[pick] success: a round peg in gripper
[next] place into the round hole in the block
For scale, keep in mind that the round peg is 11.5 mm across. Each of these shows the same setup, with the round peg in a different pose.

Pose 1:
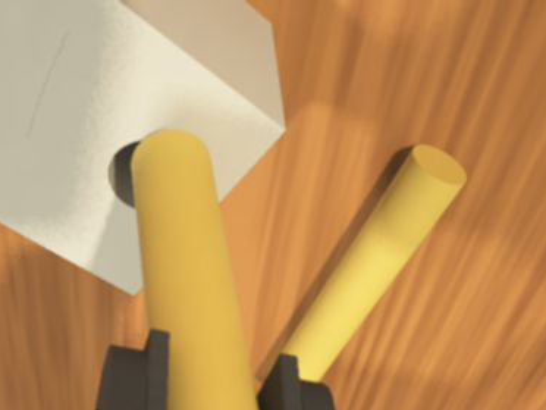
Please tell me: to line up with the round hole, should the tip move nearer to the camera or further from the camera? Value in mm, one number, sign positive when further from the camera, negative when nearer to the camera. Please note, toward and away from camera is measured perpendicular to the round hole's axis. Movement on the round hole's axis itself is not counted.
3.0

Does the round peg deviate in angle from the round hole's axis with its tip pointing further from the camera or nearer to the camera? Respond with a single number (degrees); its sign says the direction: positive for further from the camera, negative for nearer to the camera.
-4

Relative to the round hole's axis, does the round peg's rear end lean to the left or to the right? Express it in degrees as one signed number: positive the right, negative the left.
6

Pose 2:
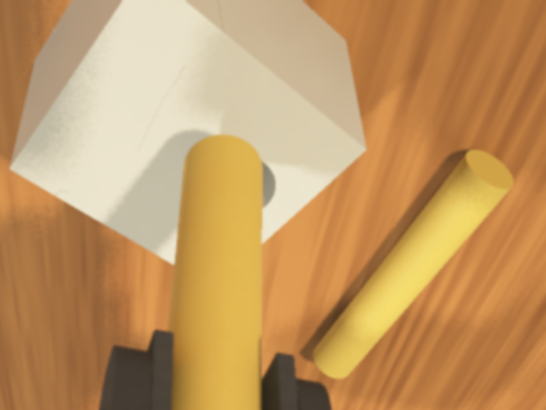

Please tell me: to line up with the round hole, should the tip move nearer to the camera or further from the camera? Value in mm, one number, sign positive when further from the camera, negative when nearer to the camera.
11.4

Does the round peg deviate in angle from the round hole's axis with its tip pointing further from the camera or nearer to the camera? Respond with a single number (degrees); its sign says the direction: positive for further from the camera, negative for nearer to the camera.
0

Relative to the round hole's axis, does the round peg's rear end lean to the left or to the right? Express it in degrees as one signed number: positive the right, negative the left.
-2

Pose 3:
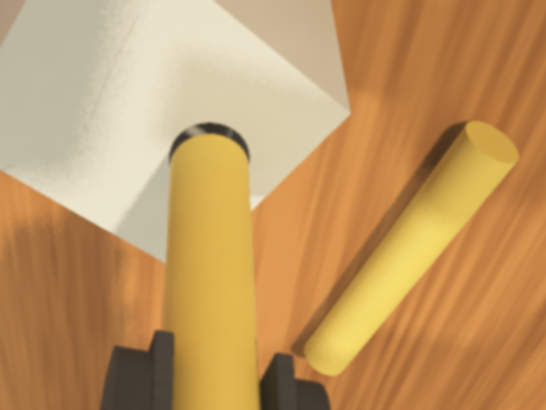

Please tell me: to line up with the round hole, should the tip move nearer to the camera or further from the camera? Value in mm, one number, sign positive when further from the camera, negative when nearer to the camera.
0.0

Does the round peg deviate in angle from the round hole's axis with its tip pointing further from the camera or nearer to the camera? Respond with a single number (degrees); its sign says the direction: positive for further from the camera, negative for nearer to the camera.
0

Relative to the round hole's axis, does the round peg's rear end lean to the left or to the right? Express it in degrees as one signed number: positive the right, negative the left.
0

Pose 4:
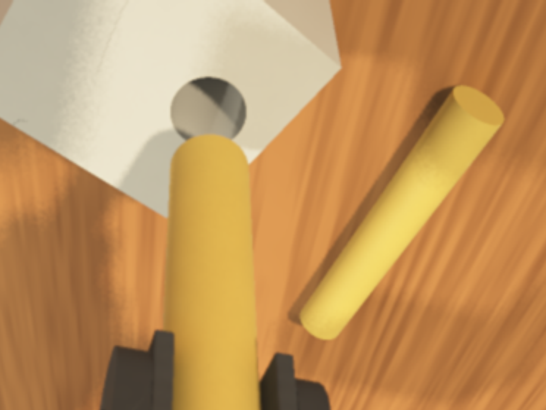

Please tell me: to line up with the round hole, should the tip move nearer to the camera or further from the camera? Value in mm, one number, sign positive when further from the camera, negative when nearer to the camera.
0.1

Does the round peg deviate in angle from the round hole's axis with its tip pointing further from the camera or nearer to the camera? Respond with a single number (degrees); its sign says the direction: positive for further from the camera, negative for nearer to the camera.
0

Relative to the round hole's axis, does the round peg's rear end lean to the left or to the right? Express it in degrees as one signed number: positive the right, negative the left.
0

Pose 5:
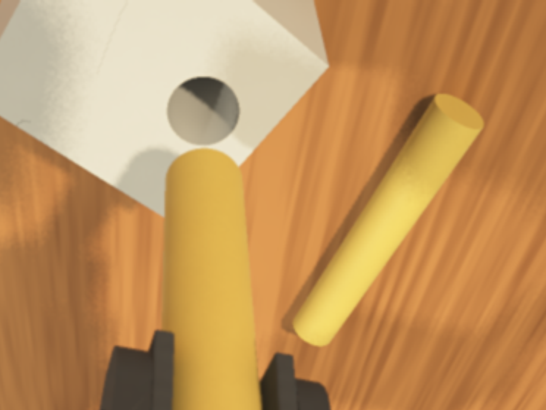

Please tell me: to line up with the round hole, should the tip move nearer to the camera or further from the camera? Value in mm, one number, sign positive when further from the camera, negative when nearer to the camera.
0.1

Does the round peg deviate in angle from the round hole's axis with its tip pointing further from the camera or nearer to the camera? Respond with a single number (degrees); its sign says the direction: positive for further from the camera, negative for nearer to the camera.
0

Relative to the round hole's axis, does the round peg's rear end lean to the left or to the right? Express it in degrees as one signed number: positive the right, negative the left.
0

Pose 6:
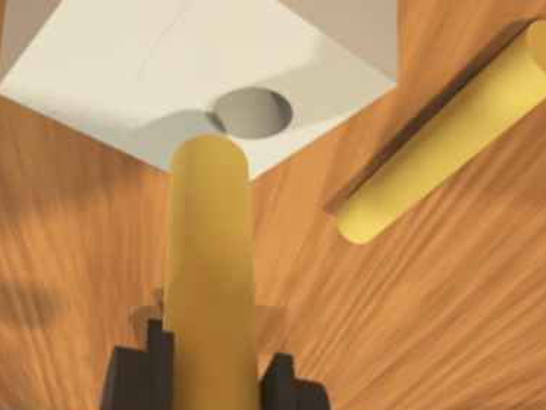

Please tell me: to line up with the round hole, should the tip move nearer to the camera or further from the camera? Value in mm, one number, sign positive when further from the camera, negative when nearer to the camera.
-0.2

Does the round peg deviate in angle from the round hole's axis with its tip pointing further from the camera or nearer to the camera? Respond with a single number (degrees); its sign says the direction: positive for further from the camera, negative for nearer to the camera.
21

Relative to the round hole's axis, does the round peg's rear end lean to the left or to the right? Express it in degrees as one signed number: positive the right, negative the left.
3

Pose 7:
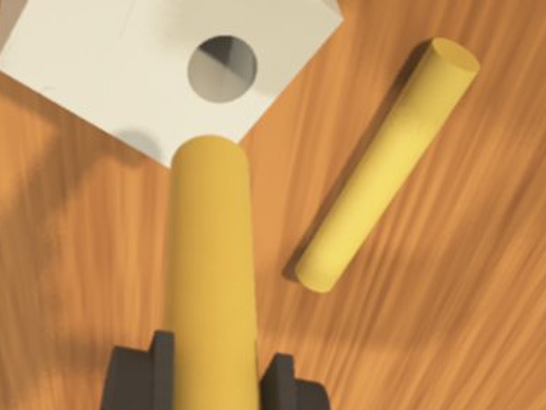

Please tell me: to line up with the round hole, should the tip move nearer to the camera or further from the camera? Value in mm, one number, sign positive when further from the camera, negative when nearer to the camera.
2.7

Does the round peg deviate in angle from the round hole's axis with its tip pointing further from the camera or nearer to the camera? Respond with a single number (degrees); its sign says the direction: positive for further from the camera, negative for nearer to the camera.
1

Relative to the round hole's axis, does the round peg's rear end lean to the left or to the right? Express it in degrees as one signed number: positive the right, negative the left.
-5

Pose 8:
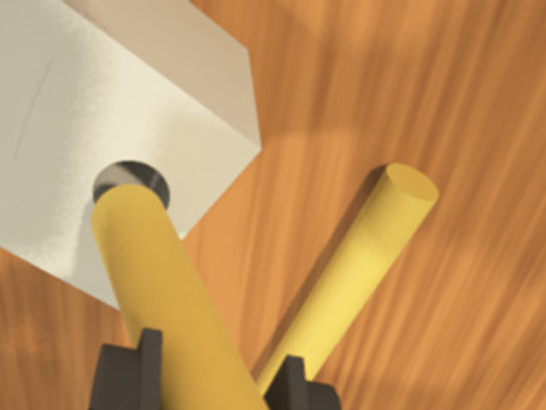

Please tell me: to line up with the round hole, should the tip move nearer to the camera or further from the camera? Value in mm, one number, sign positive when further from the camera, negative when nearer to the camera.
-1.6

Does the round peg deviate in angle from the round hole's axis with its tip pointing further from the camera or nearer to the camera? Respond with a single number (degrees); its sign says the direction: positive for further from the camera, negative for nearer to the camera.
9

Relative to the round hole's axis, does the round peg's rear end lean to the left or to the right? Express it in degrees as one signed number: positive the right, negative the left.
13
